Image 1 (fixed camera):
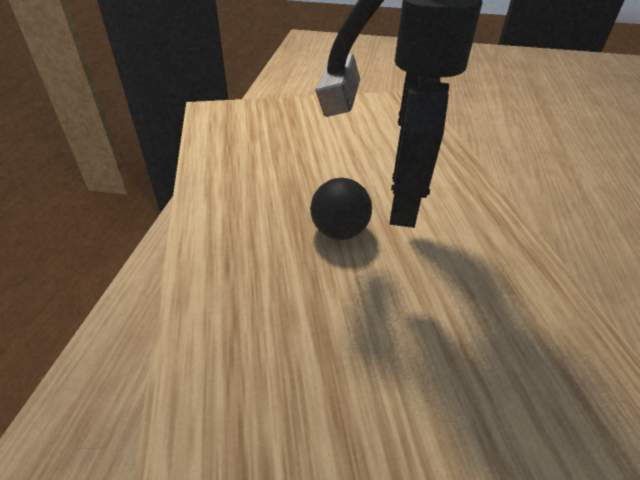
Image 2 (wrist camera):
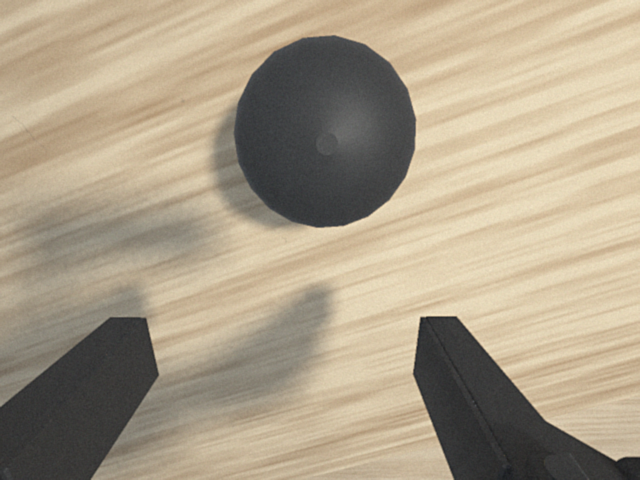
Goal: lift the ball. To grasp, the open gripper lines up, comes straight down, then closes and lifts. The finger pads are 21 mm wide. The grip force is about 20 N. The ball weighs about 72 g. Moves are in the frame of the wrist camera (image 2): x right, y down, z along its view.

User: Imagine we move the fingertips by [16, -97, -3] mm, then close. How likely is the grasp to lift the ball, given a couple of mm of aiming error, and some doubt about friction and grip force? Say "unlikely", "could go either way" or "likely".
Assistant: unlikely

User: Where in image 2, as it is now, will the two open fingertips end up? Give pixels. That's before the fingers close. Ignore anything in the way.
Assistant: [202, 7] and [474, 7]
